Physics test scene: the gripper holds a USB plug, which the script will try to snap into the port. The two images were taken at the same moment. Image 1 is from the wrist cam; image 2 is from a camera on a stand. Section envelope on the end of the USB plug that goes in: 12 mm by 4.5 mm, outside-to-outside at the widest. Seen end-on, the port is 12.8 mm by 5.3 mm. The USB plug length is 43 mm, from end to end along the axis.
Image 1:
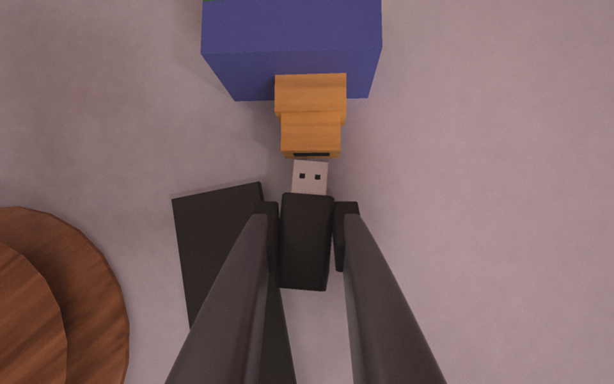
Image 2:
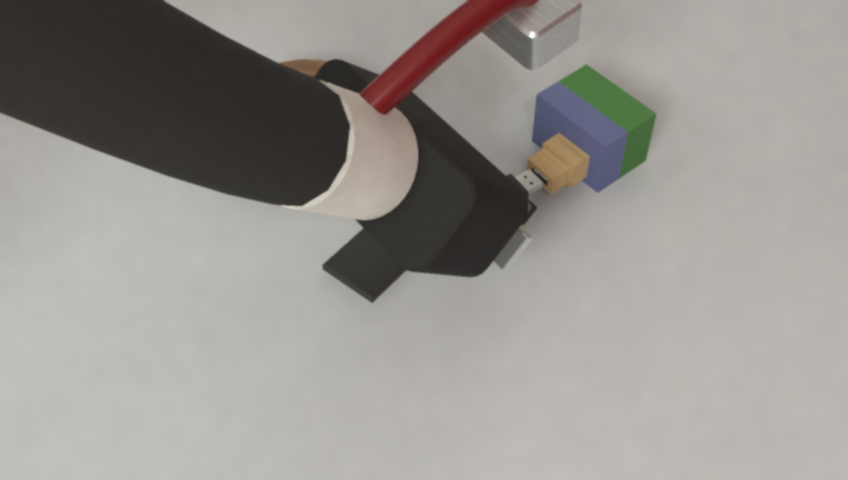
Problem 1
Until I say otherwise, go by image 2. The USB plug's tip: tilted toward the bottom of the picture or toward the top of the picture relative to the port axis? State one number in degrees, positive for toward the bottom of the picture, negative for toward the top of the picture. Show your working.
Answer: Tip at (535, 178)
10 mm back along its center line: (521, 185)
If it were straight, that would be at (522, 187)
The difference has a component of 1.4 px toward the top of the picture
At about 1.83 px/mm, that's 1.4 / 1.83 = 0.8 mm
Its rear end leans asin(0.8 / 10) = 5° that way, so its tip points toward the bottom of the picture
Answer: 5

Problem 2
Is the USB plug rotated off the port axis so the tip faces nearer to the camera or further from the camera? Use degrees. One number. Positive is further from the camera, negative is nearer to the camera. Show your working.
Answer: If it were straight, the USB plug would be seen about 59° from end-on
It's seen about 61° from end-on
Its rear end leans 61 - 59 = 2° further from the camera, so its tip points nearer to the camera
Answer: -2

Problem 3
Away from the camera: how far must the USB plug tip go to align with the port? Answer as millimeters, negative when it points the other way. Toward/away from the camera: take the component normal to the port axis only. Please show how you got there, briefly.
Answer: Image 2: tip at (535, 178), port at (539, 176)
Image 1: tip at (311, 161), port at (311, 154)
Let g be the gap along the axis, d the offset away from image 2's camera, and s the offset downward in image 2
s ≈ -0.2 mm
In image 2 it looks 2.2 mm out along the axis: 0.86 g + 0.51 d = 2.2
In image 1 it looks -0.1 mm across the axis (right is positive): -0.49 d + 0.87 s = -0.1
Solving: g = 2.6 mm, d = -0.2 mm
Answer: 0.2

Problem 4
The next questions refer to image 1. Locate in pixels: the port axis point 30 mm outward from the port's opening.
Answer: (311, 240)

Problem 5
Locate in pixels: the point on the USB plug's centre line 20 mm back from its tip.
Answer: (306, 218)

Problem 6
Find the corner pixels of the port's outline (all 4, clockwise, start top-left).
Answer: (292, 153), (329, 152), (329, 156), (294, 156)

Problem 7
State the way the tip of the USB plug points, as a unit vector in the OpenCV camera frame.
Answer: [0.08, -0.99, 0.13]

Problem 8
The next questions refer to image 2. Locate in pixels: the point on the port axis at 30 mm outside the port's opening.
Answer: (499, 202)

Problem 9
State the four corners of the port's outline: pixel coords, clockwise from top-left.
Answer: (531, 166), (548, 179), (547, 186), (531, 173)

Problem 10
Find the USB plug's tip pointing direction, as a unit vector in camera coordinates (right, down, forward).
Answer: [0.82, -0.44, 0.37]

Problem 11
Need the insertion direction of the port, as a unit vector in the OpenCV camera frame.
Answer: [0.77, -0.49, 0.40]

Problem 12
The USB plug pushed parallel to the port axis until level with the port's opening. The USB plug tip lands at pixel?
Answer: (539, 176)

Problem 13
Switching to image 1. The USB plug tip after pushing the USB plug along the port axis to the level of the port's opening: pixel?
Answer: (311, 154)

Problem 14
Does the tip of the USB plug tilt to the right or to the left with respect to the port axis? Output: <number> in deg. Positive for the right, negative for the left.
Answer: 5

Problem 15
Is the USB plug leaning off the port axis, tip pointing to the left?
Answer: no
